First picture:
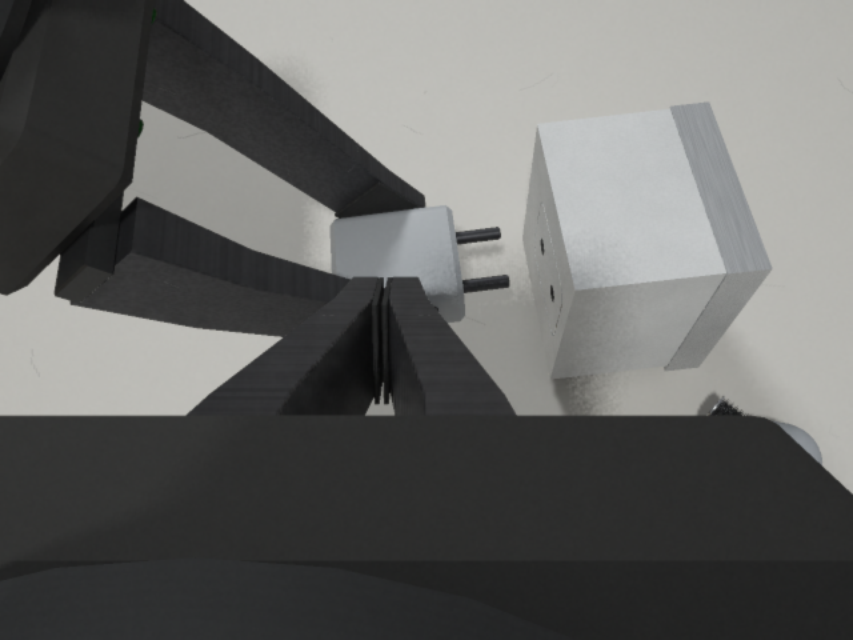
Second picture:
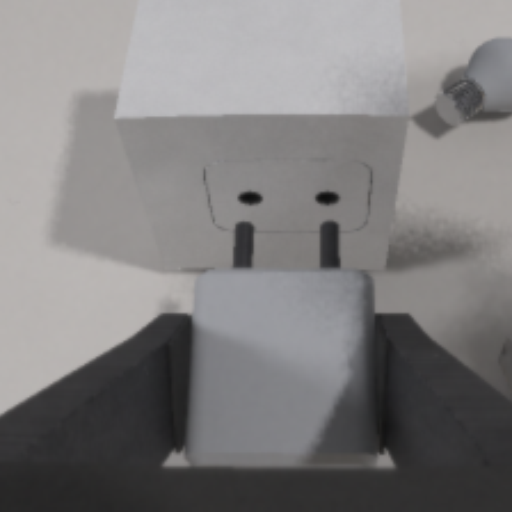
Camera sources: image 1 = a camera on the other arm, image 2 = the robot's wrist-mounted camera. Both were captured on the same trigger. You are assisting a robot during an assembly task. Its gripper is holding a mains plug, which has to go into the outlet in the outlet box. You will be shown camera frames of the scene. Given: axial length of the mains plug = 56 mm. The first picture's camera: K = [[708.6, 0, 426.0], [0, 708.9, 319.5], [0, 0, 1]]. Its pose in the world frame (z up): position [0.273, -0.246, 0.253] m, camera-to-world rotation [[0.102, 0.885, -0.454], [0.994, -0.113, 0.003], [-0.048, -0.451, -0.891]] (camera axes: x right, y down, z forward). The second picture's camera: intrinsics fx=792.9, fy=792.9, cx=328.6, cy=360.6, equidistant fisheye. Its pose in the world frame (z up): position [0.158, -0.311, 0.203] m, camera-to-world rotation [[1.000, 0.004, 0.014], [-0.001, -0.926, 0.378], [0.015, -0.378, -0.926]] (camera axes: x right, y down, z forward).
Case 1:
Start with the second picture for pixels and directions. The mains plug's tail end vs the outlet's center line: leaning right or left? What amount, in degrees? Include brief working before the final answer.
Tip at (287, 224)
50 mm back along its center line: (282, 443)
If it were straight, that would be at (282, 441)
The difference has a component of 0.1 px right
At about 5.04 px/mm, that's 0.1 / 5.04 = 0.0 mm
Its tail end leans asin(0.0 / 50) = 0° that way
Answer: 0 degrees

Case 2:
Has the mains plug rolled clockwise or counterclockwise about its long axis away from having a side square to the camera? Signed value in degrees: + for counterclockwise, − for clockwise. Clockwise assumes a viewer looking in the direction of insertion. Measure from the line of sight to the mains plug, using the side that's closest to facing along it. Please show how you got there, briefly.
Across its tip, its midline runs from (235, 225) to (339, 224)
Square to the camera, that would run from (235, 223) to (339, 226)
So it's rolled about 3° counterclockwise
Answer: 3

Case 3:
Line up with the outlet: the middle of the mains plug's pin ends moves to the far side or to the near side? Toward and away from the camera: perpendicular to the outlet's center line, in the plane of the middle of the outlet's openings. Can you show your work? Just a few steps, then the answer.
The second picture: tip at (287, 224), outlet at (288, 198)
The first picture: tip at (504, 256), outlet at (547, 269)
Let g be the gap along the axis, d the offset away from the second picture's camera, and s the offset to the right in the second picture
s ≈ -0.2 mm
In the second picture it looks 5.9 mm out along the axis: 0.83 g + 0.56 d = 5.9
In the first picture it looks 13.4 mm out along the axis: 0.98 g + 0.16 d - 0.08 s = 13.4
Solving: g = 15.7 mm, d = -12.8 mm
Answer: far side

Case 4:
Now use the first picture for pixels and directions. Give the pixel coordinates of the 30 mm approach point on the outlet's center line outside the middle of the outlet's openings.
(461, 279)

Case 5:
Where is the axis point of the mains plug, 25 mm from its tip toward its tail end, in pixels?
(429, 265)

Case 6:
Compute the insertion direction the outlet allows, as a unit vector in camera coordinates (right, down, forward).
[0.99, -0.11, 0.00]

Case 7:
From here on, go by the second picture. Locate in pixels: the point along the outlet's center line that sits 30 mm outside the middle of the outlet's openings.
(285, 307)

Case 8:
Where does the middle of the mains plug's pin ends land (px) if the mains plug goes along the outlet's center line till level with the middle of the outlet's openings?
(288, 168)

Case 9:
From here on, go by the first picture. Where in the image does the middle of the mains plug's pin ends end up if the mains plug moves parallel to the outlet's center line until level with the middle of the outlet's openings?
(551, 251)
